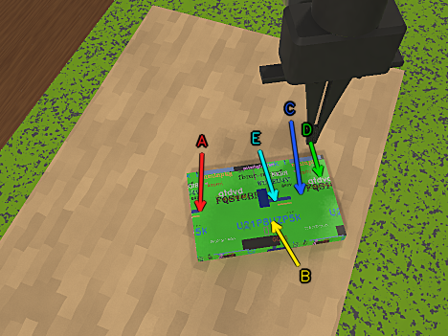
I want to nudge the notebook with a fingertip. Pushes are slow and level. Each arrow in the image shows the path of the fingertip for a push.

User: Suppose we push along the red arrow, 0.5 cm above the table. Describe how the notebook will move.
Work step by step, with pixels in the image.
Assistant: The push goes from (201, 154) to (200, 209).
In the image, it goes mostly down.
The center of mass is at (263, 205).
The push's line passes left of the center of mass.
Pushing down, left of the center of mass, turns it counterclockwise.
Answer: It slides, and turns counterclockwise by about 20° (seen from above).
